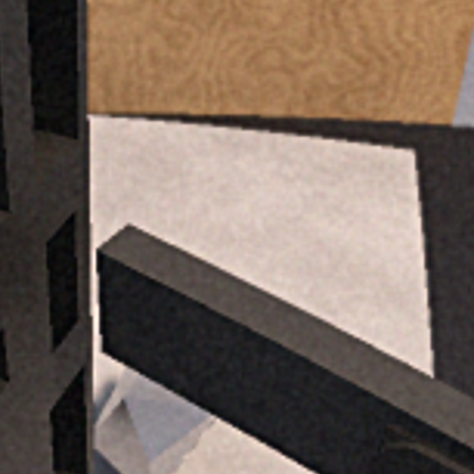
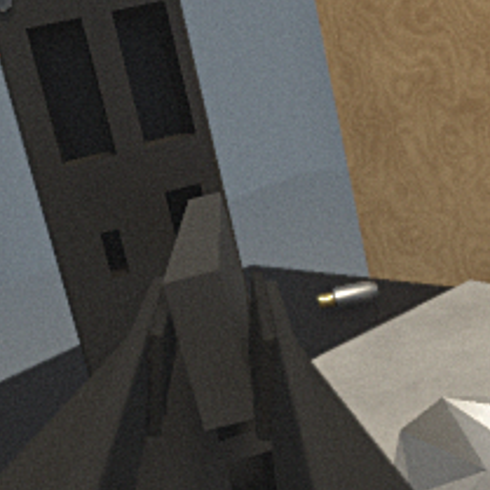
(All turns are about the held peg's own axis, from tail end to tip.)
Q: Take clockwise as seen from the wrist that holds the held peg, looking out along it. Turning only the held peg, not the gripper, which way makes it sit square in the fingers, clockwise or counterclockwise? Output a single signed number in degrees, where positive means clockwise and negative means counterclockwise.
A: 17
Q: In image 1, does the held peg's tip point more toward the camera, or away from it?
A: away
